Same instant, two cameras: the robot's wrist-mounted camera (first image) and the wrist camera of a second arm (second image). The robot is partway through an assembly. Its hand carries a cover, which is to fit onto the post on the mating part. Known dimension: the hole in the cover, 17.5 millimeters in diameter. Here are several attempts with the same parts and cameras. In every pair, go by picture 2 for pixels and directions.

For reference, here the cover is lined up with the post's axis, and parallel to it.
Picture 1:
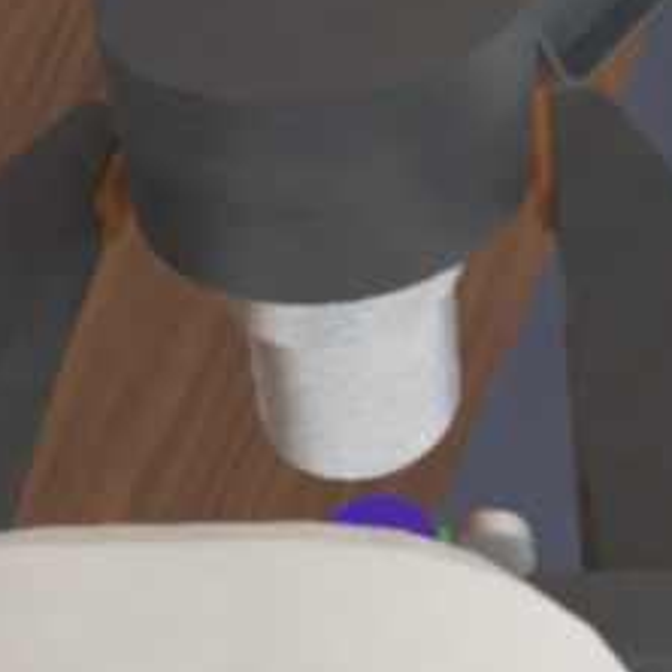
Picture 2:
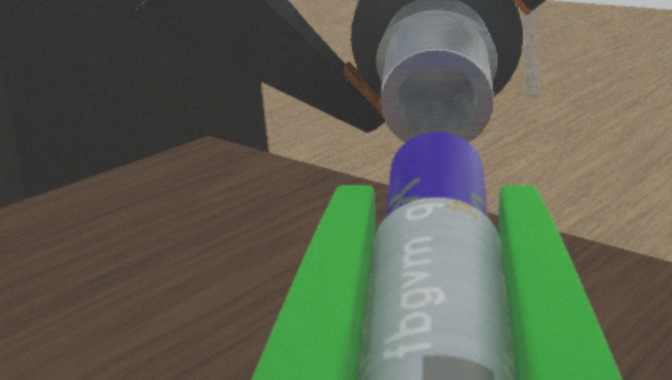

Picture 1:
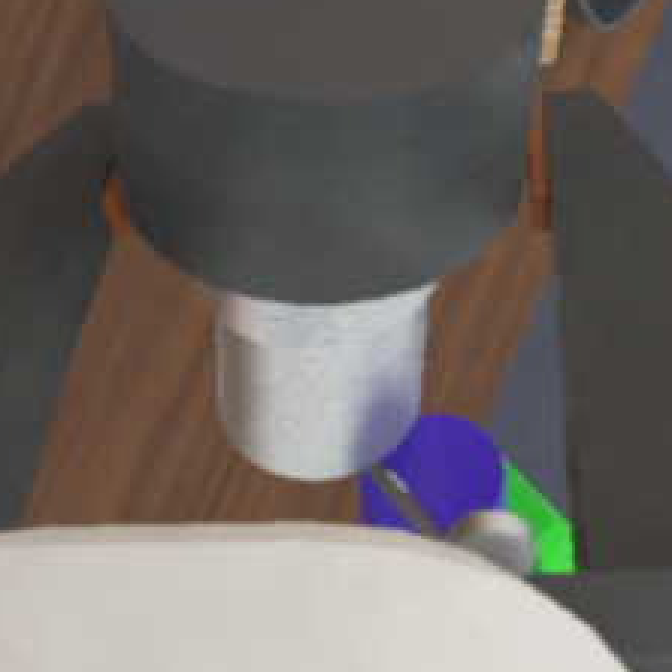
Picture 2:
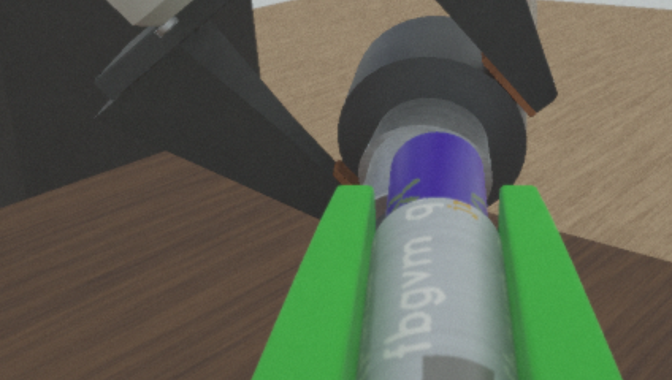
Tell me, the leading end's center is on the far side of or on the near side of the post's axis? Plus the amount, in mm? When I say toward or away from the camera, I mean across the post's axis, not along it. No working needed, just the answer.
Far side, 17.1 mm

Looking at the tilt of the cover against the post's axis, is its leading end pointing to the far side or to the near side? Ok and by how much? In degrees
Far side, 4°

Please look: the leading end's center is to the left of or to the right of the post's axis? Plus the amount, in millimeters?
Left, 4.2 mm

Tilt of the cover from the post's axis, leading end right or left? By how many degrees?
Left, 5°

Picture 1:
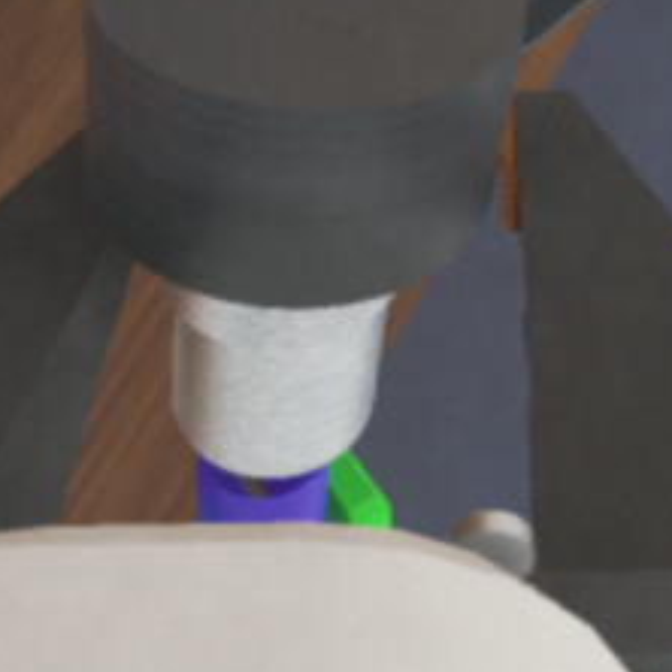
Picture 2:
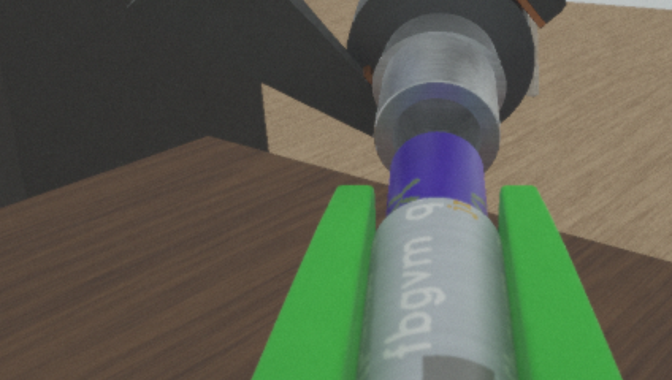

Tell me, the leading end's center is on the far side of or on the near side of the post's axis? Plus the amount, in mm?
Near side, 1.7 mm

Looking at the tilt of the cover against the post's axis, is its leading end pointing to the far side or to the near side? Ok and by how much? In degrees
Far side, 2°

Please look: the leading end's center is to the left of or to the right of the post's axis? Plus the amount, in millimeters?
0.0 mm

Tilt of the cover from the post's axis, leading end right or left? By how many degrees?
Left, 1°

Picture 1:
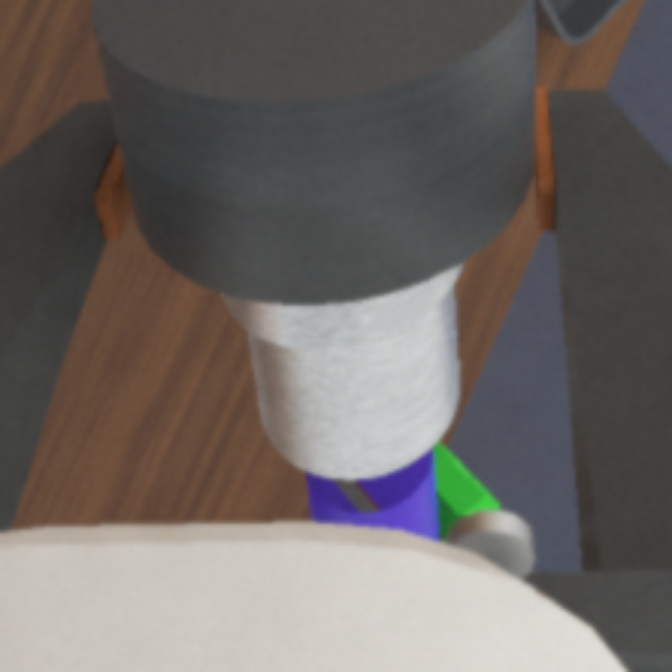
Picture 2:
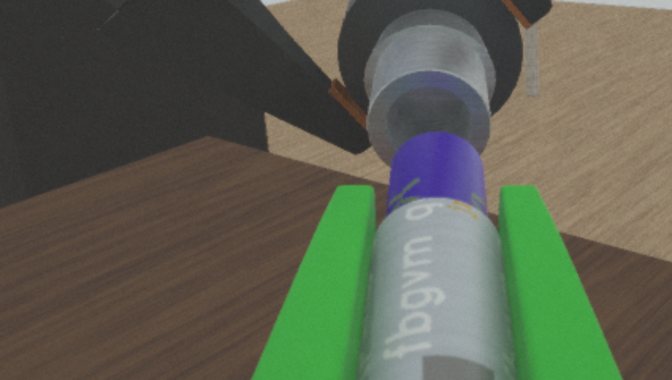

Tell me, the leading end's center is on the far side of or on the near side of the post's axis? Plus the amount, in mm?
Near side, 2.2 mm

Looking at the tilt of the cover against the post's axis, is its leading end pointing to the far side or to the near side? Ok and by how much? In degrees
0°

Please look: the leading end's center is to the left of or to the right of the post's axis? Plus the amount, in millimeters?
Left, 1.6 mm

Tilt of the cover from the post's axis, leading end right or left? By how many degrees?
0°

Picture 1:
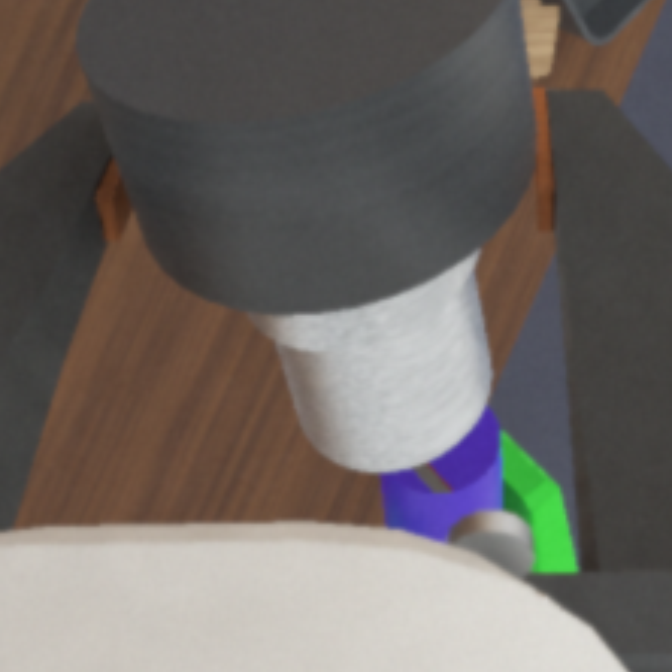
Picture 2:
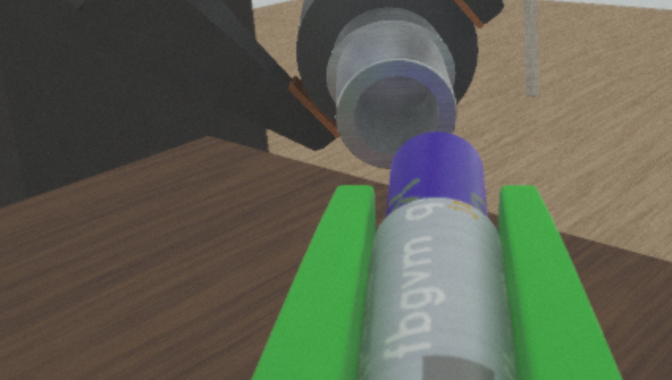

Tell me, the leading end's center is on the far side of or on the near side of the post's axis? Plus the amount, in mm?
Near side, 2.1 mm

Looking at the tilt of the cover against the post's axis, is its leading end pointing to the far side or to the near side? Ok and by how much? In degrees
Near side, 2°

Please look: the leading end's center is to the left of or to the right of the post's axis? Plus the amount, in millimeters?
Left, 8.3 mm

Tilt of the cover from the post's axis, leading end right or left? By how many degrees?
Right, 6°

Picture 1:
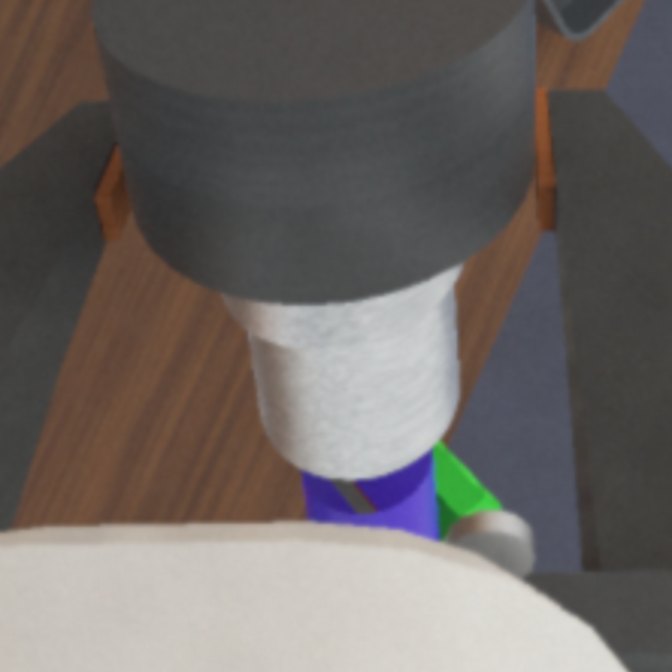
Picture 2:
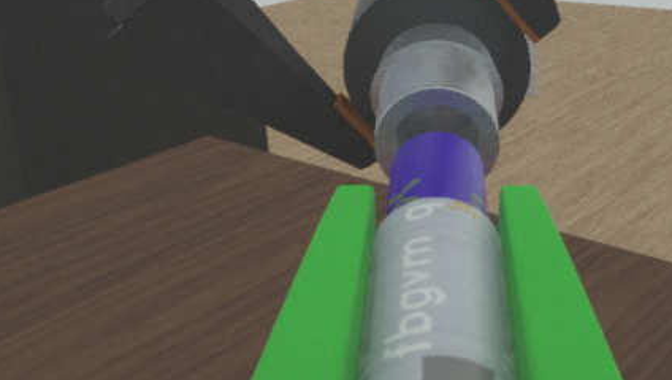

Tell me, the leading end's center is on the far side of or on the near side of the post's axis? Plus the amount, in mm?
0.0 mm

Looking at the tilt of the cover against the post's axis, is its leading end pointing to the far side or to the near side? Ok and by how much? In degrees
0°

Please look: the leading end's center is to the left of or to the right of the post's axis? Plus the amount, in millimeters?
0.0 mm

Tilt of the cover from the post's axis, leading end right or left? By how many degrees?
0°
